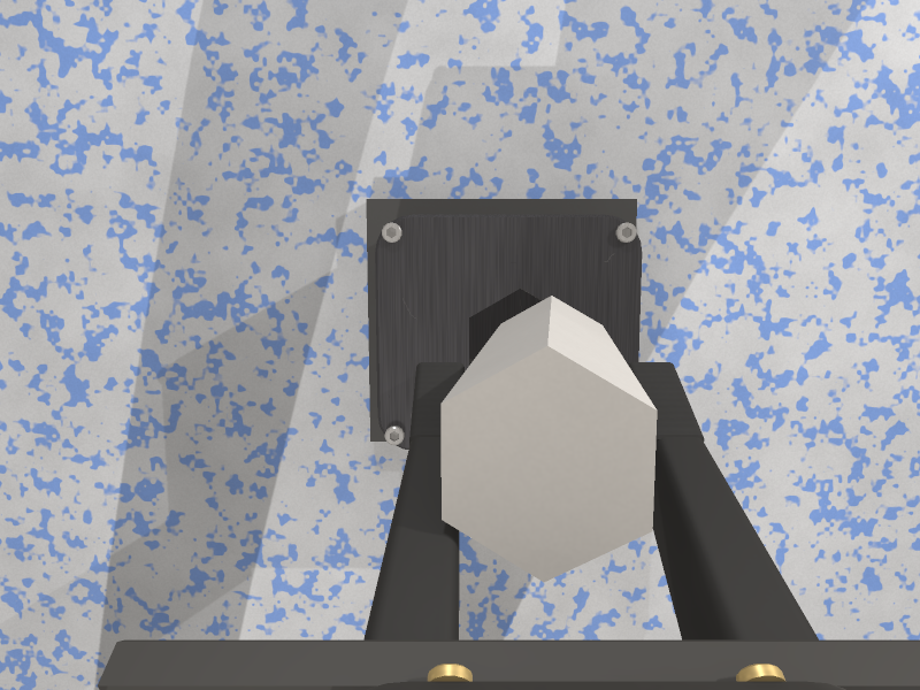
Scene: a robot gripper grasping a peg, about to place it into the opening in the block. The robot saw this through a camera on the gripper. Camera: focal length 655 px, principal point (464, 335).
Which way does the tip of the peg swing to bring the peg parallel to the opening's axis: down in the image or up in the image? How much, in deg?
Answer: down, 1°
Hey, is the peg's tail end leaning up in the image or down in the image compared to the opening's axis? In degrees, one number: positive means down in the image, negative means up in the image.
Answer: 1
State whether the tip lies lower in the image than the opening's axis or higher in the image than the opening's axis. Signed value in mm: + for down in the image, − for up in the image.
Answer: -0.8
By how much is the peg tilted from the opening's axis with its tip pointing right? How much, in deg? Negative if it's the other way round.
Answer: 8
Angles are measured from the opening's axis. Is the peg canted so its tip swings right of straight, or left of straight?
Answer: Right
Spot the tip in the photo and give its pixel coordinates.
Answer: (550, 353)
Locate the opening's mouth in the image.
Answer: (520, 346)
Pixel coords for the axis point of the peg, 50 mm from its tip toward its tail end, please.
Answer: (549, 389)
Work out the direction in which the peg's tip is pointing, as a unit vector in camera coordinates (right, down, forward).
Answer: [0.14, -0.13, 0.98]
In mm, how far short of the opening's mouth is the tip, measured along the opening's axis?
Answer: Unclear when looking along the axis: about 17 to 38 mm. A side view would settle it.
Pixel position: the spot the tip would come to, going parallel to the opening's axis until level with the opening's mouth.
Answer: (542, 344)
